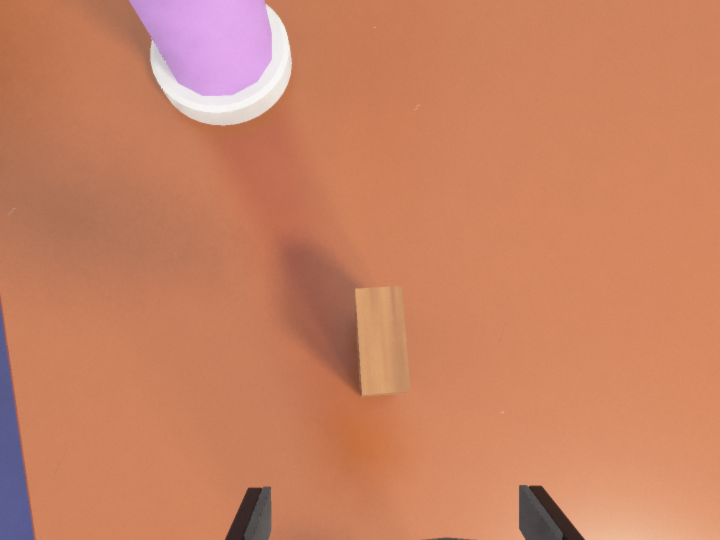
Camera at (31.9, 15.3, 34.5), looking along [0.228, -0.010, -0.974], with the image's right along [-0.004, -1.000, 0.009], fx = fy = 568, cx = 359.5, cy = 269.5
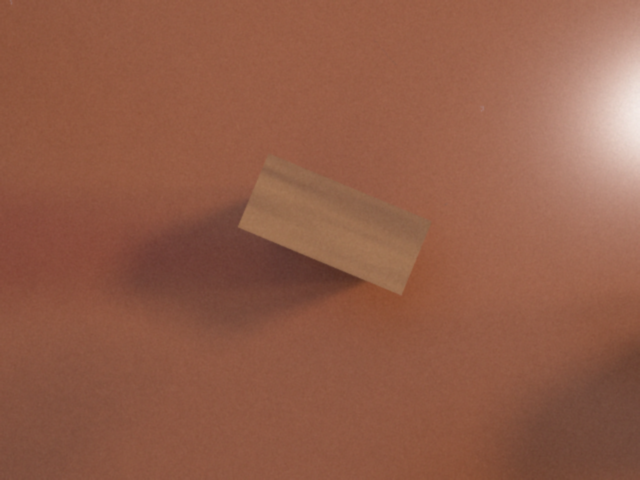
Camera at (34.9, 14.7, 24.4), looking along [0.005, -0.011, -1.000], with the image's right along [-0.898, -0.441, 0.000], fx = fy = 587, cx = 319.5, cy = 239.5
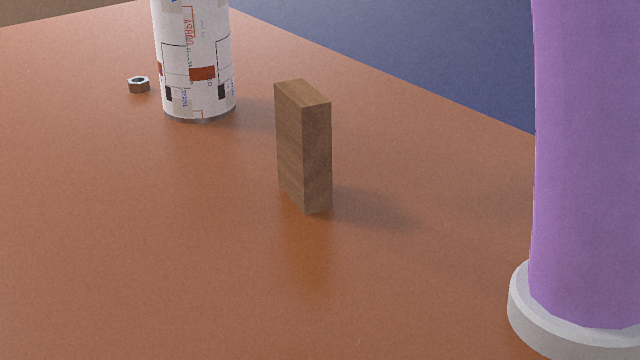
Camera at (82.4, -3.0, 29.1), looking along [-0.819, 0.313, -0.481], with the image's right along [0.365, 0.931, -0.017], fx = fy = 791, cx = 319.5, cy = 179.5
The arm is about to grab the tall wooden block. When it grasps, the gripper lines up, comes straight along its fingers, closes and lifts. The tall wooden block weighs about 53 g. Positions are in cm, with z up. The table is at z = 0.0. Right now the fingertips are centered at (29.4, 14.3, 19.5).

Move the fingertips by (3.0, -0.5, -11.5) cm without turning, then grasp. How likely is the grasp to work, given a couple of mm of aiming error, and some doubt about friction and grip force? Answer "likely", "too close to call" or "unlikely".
too close to call

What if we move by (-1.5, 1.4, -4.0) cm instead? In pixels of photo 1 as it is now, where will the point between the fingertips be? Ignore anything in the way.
(342, 534)

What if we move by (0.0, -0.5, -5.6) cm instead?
(399, 477)

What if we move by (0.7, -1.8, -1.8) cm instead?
(453, 467)
